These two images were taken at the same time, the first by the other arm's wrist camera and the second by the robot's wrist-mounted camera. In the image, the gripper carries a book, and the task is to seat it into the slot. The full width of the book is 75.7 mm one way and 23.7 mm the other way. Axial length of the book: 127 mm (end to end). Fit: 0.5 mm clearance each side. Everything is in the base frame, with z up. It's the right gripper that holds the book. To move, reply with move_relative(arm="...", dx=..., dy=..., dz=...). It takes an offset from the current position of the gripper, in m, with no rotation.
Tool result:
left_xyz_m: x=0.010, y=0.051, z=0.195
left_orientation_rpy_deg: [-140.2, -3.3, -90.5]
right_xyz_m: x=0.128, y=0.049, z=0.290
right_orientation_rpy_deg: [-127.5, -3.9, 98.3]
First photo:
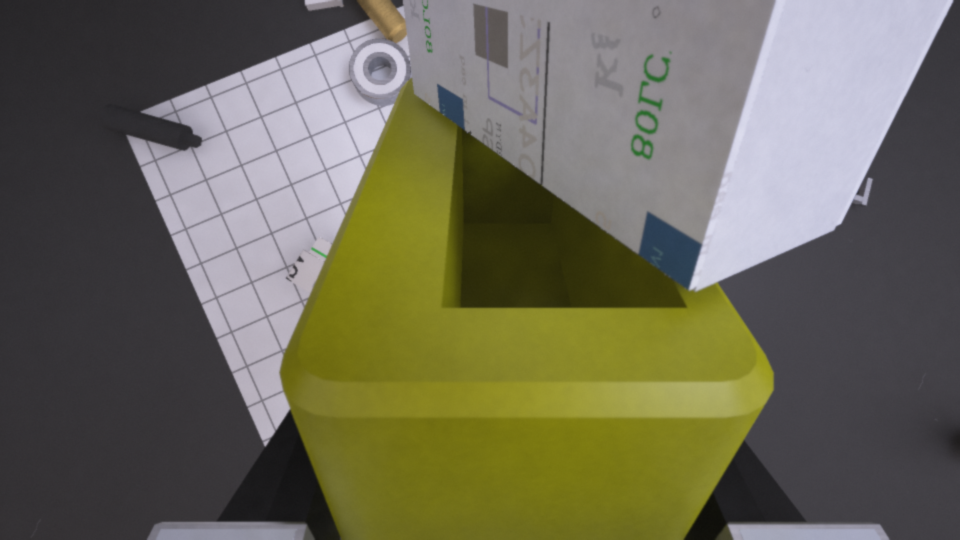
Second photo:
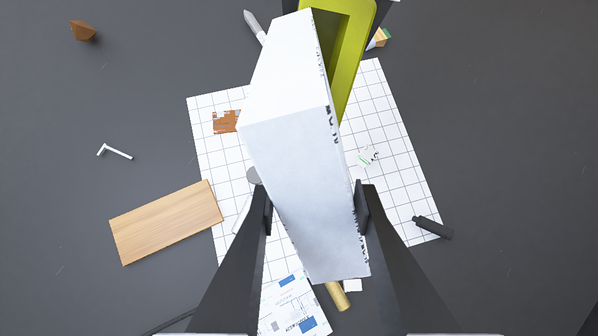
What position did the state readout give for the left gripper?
x=0.010, y=0.051, z=0.195

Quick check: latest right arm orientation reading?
[-127.5, -3.9, 98.3]

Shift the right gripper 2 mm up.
move_relative(arm="right", dx=0.000, dy=0.000, dz=0.002)
